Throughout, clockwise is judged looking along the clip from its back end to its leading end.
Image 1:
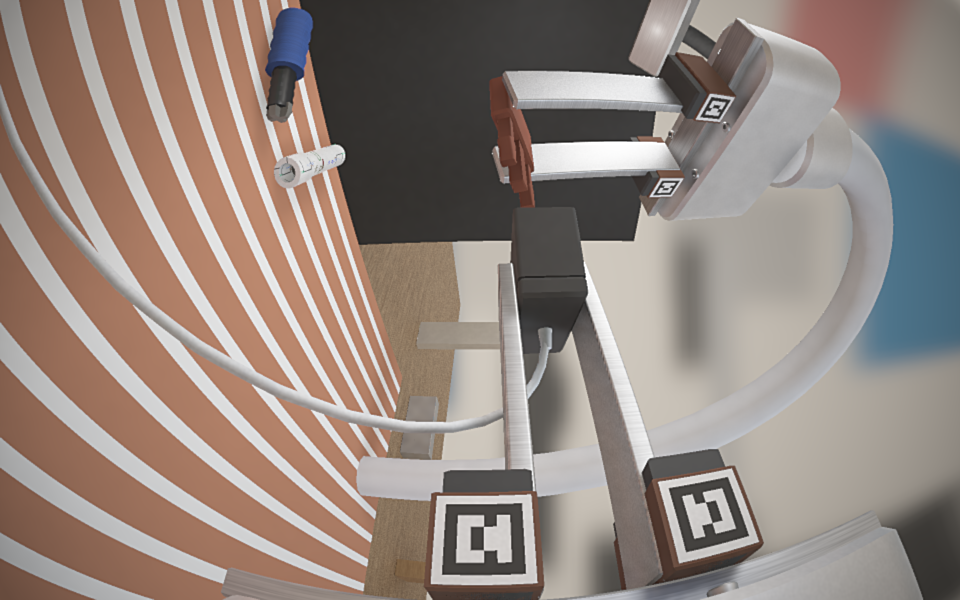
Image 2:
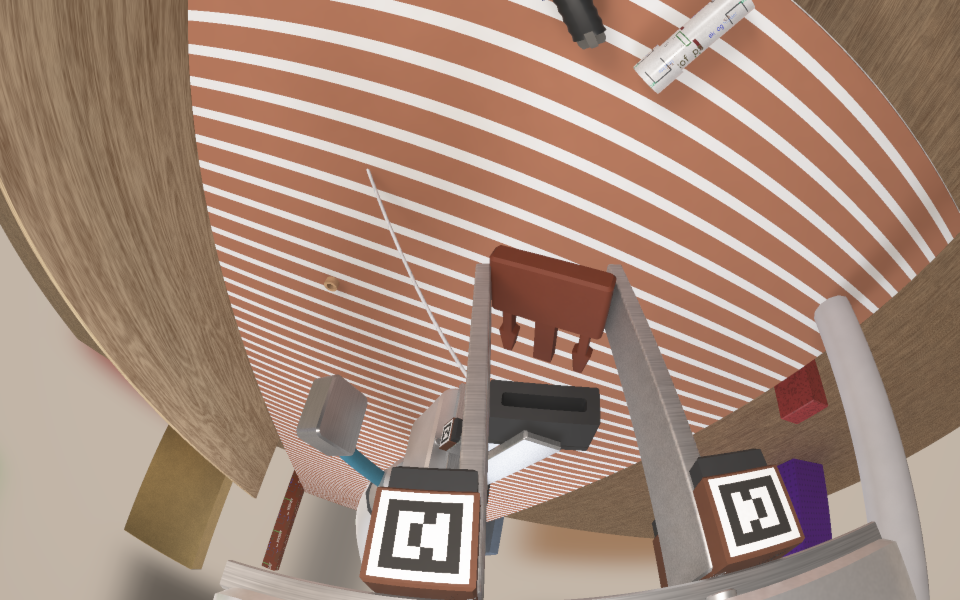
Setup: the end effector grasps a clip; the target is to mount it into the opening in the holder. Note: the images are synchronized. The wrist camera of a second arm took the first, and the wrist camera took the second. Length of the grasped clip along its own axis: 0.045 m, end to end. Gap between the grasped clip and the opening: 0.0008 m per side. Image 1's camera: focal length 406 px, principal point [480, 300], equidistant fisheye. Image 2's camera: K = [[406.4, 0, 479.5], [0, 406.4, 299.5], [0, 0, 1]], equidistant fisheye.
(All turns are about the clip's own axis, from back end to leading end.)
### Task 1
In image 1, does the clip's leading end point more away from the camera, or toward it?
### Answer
toward

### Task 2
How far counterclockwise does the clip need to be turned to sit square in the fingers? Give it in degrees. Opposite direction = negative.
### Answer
24

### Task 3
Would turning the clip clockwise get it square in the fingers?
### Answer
no
